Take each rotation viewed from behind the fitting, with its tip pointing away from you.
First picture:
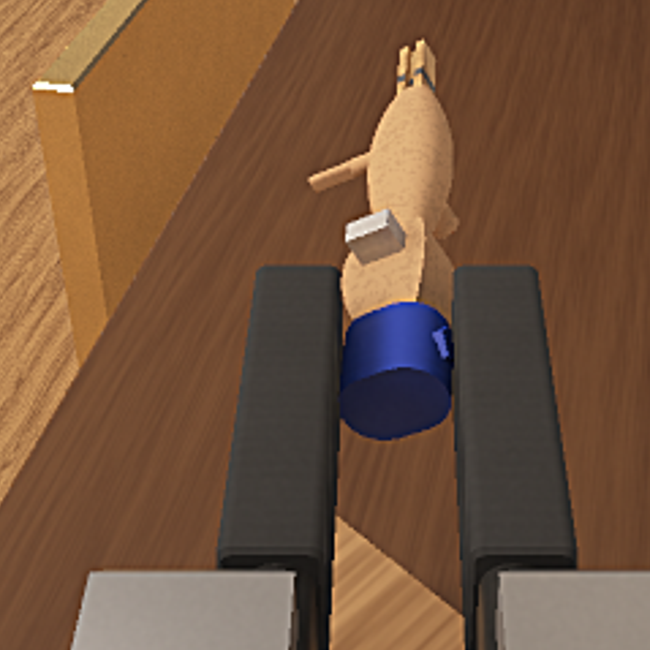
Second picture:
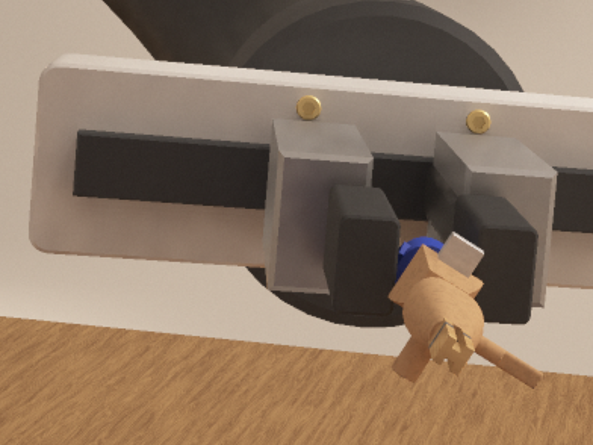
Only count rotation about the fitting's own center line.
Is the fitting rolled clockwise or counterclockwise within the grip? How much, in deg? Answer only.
Counterclockwise, 28 degrees
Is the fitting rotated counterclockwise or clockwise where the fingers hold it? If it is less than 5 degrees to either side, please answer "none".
Counterclockwise
